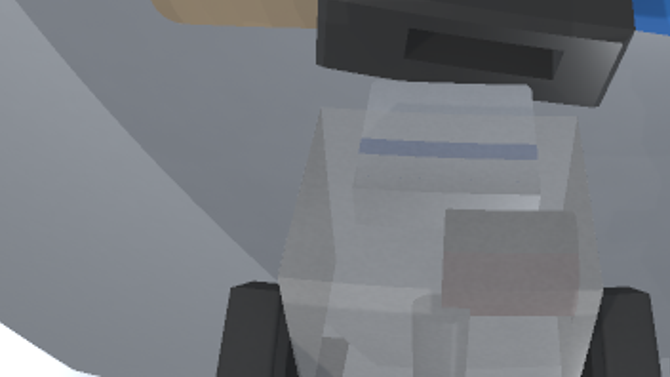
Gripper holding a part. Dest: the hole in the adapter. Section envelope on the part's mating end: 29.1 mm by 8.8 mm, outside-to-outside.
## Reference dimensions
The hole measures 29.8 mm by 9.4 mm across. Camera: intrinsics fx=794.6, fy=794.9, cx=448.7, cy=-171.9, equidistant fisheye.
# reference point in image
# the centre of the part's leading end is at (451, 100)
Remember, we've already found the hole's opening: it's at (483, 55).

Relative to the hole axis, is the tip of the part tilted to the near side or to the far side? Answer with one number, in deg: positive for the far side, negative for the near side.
+15

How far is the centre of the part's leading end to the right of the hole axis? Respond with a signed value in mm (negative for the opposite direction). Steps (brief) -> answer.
Tip at (451, 100), hole at (483, 55)
Gap along the axis ≈ 9.3 mm
Pushed straight in, it lands at (455, 62)
Its miss has a component of 27.3 px left
Scale that way ≈ 5.19 px/mm
Offset = 27.3 / 5.19 = 5.3 mm
So: -5.3

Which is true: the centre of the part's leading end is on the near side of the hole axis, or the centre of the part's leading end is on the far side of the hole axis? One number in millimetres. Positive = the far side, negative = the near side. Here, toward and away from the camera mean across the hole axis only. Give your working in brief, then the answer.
Tip at (451, 100), hole at (483, 55)
Gap along the axis ≈ 9.3 mm
Pushed straight in, it lands at (455, 62)
Its miss has a component of 9.4 px to the far side
Scale that way ≈ 3.22 px/mm
Offset = 9.4 / 3.22 = 2.9 mm
So: +2.9

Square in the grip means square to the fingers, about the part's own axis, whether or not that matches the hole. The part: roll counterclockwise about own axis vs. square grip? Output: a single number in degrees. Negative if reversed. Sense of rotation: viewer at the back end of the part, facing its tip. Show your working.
Across its tip, its midline runs from (377, 97) to (525, 102)
Square in the fingers, that would run from (377, 97) to (525, 102)
So it's rolled about 0°
So: 0

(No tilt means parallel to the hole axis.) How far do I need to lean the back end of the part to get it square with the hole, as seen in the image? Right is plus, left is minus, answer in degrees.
-2°

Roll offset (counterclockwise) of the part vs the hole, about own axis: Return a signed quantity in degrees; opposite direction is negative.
+8

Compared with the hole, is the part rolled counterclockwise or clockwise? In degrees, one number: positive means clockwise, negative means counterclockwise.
-8
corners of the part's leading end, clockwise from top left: (376, 79), (526, 85), (523, 119), (377, 113)
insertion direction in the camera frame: [0.08, -0.56, 0.82]
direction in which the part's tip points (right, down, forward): [0.03, -0.34, 0.94]
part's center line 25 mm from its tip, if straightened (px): (438, 217)
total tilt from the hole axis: 15 degrees
